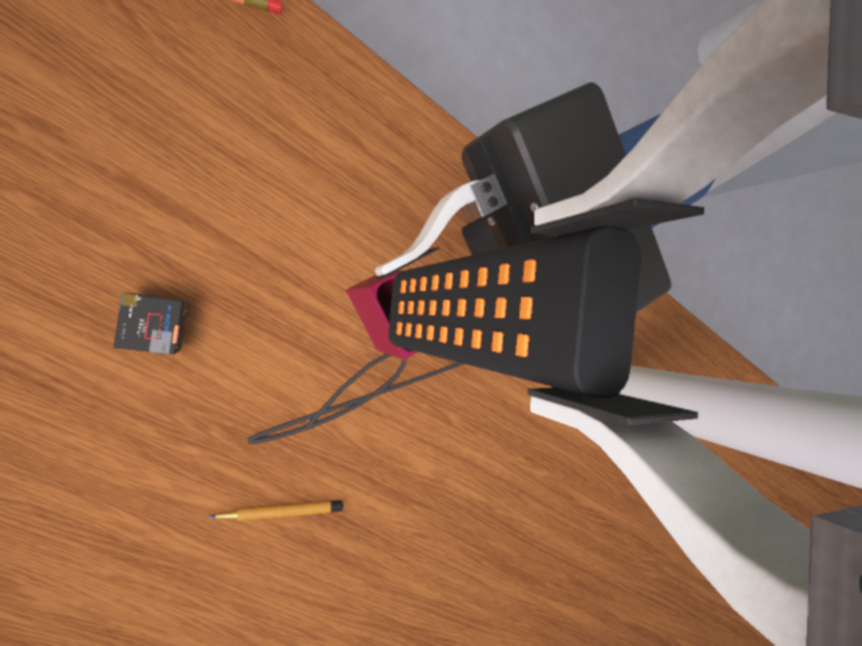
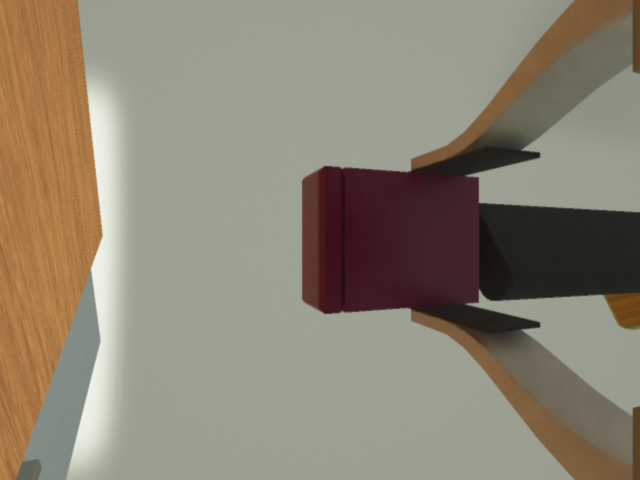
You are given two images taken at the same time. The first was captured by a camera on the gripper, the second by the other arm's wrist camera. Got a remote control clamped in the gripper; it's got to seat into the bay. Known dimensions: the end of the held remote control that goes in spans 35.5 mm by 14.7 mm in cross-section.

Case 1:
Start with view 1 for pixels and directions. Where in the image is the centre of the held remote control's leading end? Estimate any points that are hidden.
(405, 309)
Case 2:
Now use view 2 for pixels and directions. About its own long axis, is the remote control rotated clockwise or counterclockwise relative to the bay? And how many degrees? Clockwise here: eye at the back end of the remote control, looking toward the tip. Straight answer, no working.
clockwise, 34°
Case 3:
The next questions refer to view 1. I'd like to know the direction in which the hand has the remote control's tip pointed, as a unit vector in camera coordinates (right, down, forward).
[-0.37, -0.03, 0.93]
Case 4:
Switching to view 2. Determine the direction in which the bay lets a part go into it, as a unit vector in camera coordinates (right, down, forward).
[-0.94, 0.00, -0.34]
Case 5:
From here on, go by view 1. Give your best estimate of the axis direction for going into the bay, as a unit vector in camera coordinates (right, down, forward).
[-0.37, -0.04, 0.93]
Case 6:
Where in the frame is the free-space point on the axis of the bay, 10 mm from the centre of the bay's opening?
(409, 316)
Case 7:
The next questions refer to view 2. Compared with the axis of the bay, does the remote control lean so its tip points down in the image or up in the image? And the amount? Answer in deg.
up, 1°
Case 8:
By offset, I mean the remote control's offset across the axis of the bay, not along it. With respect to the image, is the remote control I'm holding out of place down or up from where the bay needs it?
down
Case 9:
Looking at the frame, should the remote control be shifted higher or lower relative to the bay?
Higher
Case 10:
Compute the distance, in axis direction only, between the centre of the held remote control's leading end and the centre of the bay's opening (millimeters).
7 mm
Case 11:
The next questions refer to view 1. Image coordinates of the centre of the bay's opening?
(402, 315)
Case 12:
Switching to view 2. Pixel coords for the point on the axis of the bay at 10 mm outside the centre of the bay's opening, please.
(483, 239)
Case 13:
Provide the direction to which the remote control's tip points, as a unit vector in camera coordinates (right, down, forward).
[-0.94, -0.01, -0.33]
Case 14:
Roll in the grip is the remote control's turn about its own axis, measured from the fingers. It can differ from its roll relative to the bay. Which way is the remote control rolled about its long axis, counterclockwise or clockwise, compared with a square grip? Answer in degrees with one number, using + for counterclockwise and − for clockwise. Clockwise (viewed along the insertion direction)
-5
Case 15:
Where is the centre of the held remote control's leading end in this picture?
(478, 249)
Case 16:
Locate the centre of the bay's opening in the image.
(459, 239)
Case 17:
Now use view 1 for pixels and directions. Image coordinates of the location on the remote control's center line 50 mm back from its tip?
(449, 309)
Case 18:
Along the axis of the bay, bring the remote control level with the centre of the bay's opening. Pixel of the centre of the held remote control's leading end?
(400, 308)
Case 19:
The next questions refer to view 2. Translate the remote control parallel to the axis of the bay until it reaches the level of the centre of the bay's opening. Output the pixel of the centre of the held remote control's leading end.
(460, 249)
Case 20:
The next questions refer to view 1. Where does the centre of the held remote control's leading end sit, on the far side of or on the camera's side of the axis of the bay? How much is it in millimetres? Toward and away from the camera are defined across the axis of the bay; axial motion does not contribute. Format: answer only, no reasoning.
camera's side, 1 mm
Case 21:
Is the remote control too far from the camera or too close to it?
Too close to the camera, by 1 mm.
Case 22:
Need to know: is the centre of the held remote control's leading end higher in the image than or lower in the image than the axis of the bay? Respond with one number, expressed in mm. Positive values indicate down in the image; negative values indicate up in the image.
-3
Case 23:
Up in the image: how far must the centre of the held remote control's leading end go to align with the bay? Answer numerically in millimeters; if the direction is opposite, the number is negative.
-3
